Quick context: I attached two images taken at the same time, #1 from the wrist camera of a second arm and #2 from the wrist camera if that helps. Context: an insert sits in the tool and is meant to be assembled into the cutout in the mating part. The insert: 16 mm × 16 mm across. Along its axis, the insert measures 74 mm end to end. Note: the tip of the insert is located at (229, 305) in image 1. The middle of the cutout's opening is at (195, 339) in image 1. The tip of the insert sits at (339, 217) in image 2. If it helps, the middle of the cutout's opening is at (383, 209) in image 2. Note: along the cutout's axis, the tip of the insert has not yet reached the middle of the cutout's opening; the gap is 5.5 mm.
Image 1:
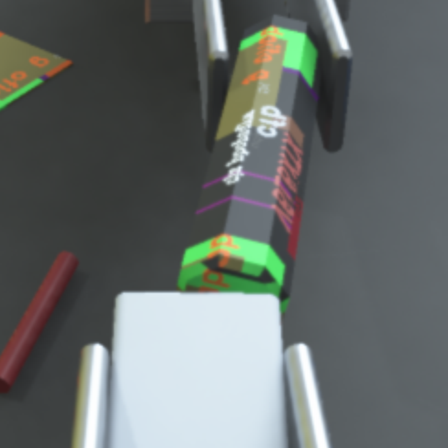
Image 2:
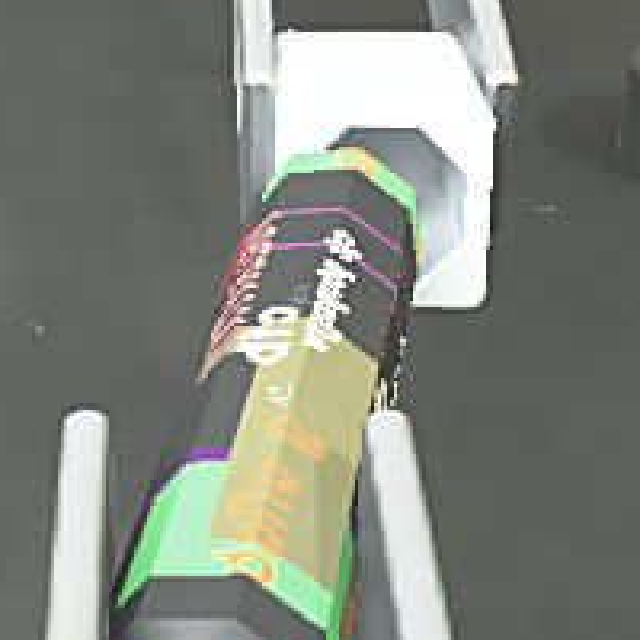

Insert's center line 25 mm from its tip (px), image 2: (304, 344)
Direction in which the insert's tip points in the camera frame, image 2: [0.21, -0.43, 0.88]
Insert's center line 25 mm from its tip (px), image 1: (250, 200)
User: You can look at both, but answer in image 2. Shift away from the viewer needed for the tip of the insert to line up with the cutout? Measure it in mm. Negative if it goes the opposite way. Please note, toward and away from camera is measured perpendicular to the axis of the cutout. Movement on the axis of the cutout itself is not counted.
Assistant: 1.8
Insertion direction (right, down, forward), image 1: [-0.03, 0.73, -0.68]
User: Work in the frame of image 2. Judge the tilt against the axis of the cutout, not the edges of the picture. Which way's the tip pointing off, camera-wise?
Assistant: Toward the camera.
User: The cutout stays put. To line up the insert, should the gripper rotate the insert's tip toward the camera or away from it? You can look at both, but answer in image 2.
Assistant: Rotate the tip 7° away from the camera.
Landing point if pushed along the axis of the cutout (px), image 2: (336, 200)
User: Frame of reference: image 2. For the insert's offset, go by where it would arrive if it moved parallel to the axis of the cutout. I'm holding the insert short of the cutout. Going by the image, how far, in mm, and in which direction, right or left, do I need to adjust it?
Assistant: 4.5 mm, right
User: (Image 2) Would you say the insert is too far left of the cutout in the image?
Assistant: Yes
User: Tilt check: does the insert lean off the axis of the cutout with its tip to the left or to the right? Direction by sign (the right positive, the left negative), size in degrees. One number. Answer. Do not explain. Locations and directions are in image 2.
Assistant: 11
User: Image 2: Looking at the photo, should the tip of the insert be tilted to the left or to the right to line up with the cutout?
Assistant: To the left.
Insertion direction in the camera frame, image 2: [0.04, -0.29, 0.96]
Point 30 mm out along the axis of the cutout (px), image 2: (407, 315)
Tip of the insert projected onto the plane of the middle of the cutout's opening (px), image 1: (230, 336)
